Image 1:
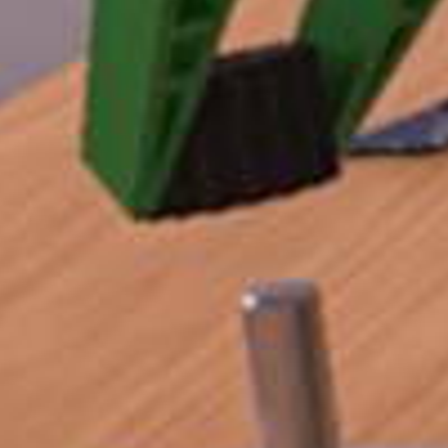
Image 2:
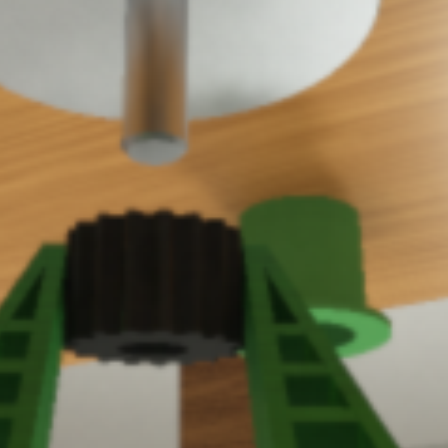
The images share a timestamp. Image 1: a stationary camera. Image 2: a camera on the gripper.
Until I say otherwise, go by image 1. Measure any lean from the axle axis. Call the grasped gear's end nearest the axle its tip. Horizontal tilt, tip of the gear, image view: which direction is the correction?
Left

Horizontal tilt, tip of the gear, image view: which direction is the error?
Right

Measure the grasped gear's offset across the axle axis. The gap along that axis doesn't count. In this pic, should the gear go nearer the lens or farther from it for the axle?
Nearer

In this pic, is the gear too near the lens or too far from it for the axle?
Too far

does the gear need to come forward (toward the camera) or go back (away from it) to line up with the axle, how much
forward, 4 mm

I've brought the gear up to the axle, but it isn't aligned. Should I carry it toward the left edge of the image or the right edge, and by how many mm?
The right edge, 3 mm

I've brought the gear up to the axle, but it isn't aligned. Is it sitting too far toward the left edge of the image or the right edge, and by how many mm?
The left edge, 3 mm

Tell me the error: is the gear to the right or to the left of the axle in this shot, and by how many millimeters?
To the left, 3 millimeters

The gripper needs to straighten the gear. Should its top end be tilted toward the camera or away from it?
toward
